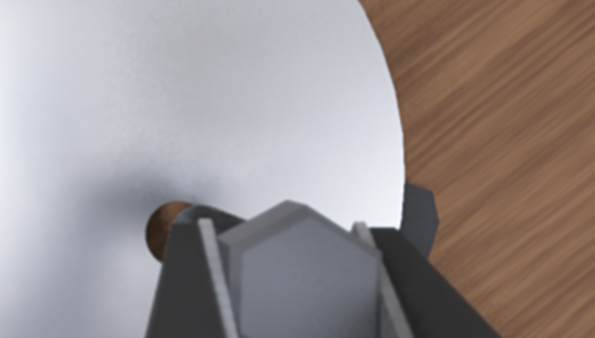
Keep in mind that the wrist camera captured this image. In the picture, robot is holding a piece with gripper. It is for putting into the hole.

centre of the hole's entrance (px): (178, 234)
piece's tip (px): (200, 235)
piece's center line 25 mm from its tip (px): (237, 255)
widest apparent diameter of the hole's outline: 68 px
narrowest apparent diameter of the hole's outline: 66 px
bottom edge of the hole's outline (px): (178, 268)
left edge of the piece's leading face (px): (170, 235)
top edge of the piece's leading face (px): (200, 204)
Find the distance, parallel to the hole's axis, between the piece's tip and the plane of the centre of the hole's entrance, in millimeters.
Can't tell exactly when looking along the axis: roughly 0 to 11 mm. A side view would help.
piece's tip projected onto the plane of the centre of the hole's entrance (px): (197, 232)
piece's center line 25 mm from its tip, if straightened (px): (235, 258)
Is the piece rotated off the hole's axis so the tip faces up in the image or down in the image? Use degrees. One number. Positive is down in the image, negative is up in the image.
1
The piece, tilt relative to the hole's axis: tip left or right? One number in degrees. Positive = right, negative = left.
-1
